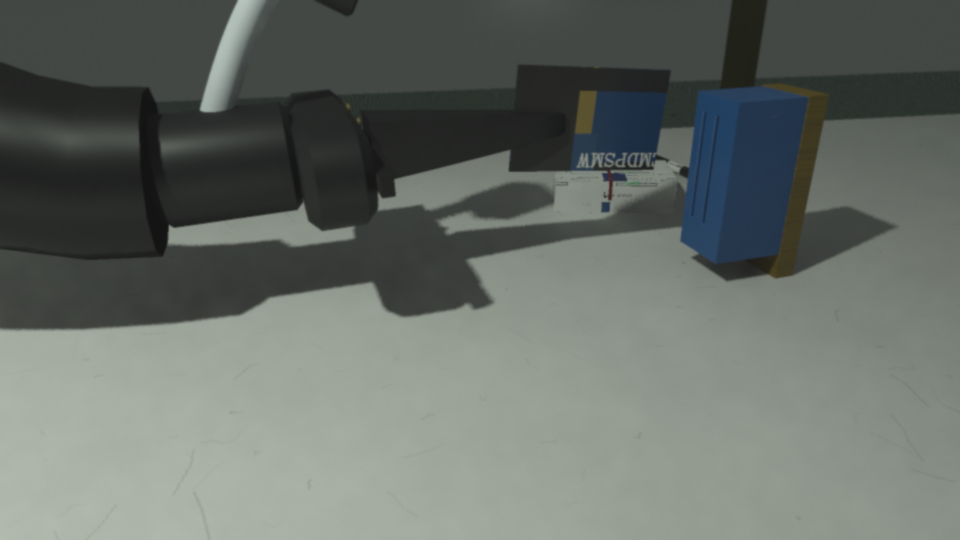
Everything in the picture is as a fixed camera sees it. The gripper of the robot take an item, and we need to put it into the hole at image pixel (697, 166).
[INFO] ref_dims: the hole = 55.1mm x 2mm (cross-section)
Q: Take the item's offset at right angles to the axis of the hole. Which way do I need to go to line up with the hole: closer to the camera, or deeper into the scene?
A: Closer to the camera.

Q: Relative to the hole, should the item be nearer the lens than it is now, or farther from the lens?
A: Nearer

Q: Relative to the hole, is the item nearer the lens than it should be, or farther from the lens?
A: Farther

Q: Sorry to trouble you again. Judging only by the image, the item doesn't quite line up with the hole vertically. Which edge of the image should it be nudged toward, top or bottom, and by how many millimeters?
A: Bottom, 25.2 mm

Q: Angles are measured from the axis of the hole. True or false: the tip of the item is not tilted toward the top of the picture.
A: True
